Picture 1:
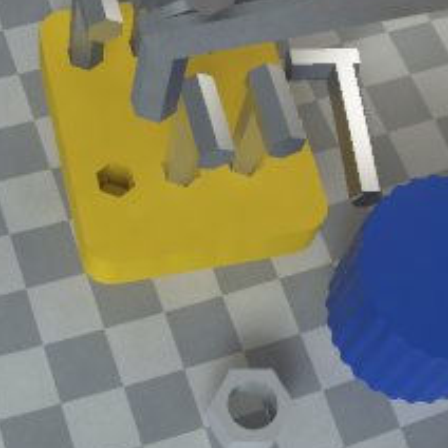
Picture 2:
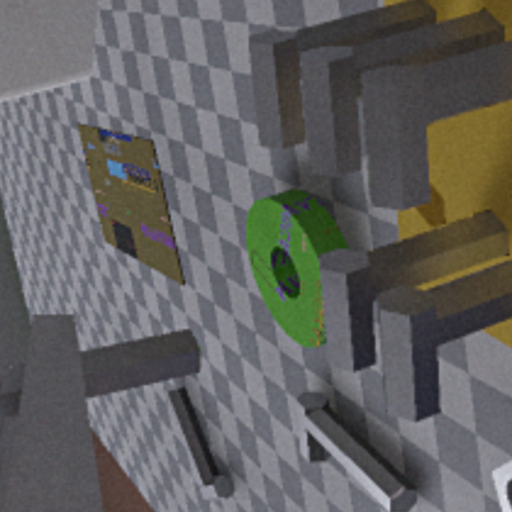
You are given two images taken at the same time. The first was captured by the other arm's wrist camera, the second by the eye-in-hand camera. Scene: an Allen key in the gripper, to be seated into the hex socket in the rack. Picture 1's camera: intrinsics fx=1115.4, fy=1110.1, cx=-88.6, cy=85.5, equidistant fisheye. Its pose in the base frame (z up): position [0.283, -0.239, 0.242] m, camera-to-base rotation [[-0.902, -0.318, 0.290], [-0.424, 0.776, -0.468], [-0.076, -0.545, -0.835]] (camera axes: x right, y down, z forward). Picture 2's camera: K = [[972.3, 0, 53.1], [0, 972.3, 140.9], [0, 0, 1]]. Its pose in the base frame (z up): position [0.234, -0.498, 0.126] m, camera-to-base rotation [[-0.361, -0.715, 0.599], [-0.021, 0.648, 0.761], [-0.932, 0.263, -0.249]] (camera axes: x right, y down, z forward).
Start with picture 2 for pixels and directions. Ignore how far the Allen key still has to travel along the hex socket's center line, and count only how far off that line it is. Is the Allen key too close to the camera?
No.
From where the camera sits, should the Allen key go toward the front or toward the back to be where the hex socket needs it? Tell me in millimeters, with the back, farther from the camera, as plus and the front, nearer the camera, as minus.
-6.8 mm
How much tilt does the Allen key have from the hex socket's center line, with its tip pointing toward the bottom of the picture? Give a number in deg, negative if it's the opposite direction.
6
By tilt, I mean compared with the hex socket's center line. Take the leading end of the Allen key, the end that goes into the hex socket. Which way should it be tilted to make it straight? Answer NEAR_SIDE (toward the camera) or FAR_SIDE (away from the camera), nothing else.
NEAR_SIDE
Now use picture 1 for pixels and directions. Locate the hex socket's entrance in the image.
[115, 179]
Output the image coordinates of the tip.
[152, 107]
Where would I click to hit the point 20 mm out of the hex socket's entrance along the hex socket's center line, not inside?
[123, 134]
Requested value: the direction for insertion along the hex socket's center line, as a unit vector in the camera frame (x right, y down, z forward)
[0.08, 0.55, 0.83]
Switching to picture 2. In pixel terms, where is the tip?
[191, 350]
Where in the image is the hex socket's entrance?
[430, 204]
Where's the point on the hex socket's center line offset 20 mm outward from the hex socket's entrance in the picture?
[335, 236]
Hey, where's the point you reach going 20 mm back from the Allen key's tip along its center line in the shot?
[87, 374]
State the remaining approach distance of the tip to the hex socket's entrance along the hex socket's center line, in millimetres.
50.4 mm
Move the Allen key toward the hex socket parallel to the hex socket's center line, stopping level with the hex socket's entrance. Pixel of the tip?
[433, 265]
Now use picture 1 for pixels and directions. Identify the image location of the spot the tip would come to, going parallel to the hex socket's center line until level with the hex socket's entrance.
[127, 228]
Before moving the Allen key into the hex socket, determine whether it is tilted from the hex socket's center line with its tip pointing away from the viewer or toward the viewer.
toward
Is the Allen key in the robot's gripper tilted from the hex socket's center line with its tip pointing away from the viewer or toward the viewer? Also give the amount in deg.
12° toward
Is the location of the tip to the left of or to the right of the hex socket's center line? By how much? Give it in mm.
4.6 mm right
